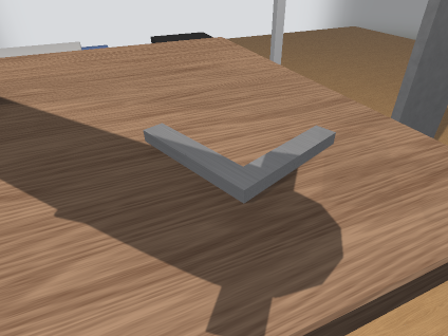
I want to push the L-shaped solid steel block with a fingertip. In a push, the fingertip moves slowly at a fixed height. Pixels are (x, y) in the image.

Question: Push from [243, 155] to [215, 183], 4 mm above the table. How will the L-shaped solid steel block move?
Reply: It slides along with almost no turn.
